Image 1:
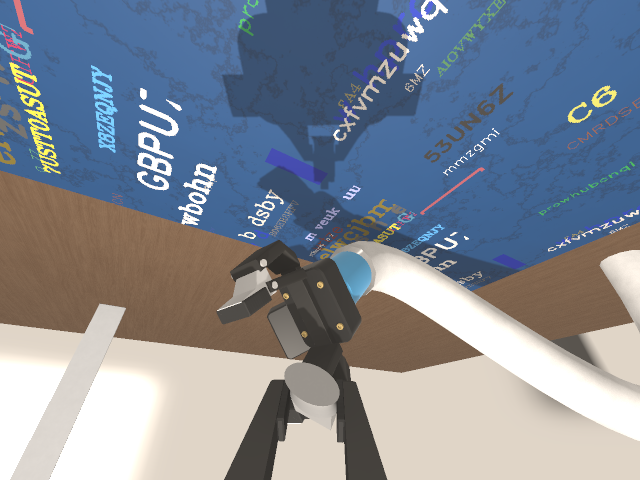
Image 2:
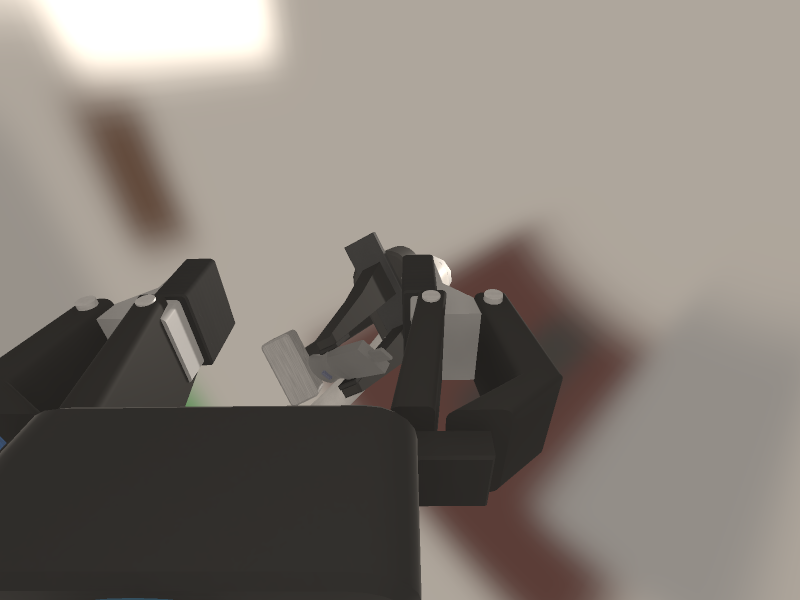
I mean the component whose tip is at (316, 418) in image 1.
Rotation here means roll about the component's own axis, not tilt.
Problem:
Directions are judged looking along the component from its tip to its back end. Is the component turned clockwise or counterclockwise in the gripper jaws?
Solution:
counterclockwise
